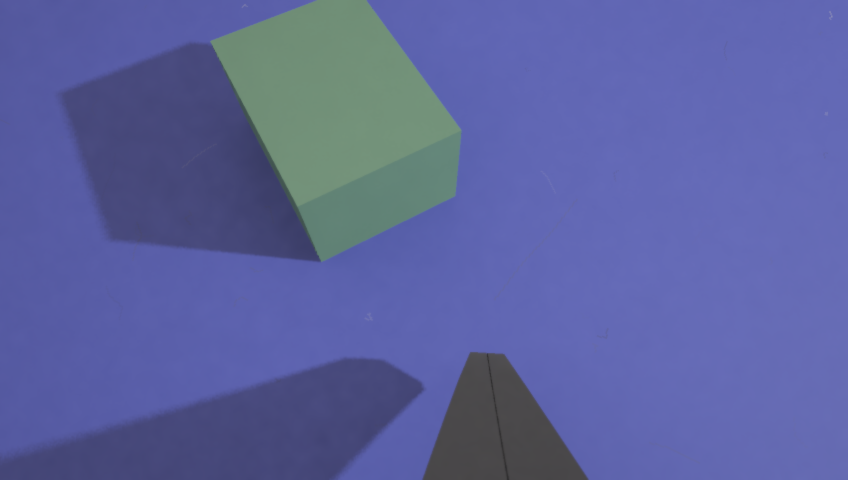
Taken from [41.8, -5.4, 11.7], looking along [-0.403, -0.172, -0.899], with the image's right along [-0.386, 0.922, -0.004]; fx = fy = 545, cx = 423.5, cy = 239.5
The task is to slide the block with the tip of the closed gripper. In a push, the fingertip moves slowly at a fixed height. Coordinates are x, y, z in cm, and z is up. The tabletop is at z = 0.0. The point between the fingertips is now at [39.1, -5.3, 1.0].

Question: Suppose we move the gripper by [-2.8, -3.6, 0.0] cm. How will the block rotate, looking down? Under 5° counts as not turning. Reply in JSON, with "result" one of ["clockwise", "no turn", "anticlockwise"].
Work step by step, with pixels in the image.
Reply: The push goes from [485, 366] to [377, 189].
In the image, it goes mostly up.
The center of mass is at [338, 122]. Projected to the push's height, it's at [340, 129].
The push's line passes through the center of mass.
Pushing up, through the center of mass, slides it with almost no turn.
Answer: {"result": "no turn"}

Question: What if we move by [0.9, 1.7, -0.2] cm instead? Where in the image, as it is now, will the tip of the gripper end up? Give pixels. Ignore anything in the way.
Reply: [554, 446]

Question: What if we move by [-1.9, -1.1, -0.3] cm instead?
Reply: [467, 271]
